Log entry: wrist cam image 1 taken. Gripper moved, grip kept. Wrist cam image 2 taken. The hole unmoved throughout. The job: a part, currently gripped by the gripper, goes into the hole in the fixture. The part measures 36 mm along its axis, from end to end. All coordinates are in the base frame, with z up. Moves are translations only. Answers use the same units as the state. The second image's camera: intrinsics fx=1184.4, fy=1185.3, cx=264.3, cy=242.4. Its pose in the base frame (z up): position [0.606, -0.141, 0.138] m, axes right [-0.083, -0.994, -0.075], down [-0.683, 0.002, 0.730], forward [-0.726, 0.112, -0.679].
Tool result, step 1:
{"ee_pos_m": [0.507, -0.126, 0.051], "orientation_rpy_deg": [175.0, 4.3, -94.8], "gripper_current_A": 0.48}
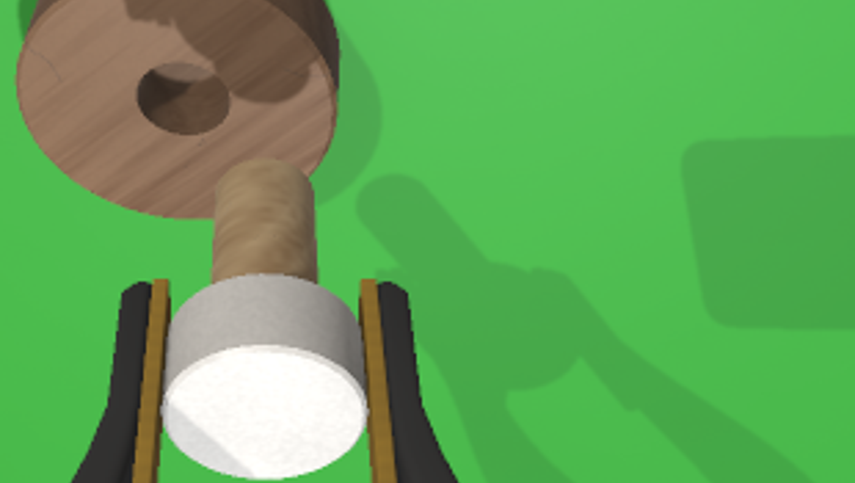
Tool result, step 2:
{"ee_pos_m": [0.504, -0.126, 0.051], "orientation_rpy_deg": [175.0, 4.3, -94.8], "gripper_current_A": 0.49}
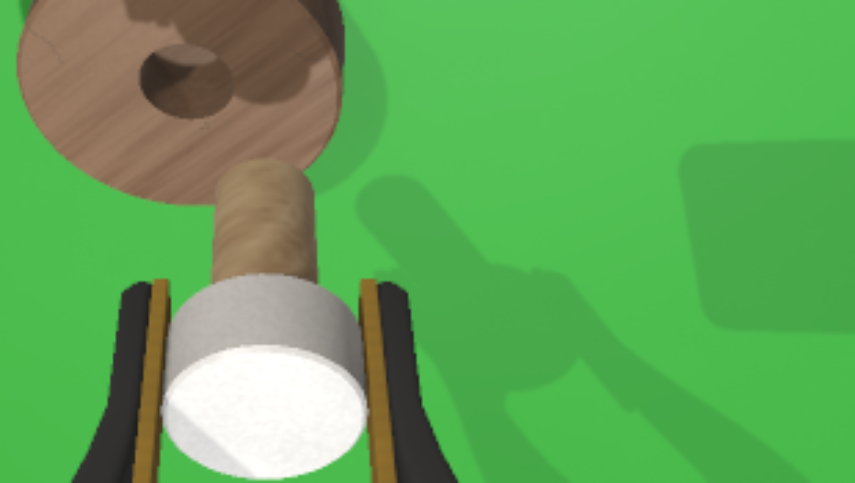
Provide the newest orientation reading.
[175.0, 4.3, -94.8]

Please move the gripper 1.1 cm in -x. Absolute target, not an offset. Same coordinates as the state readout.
[0.493, -0.126, 0.051]
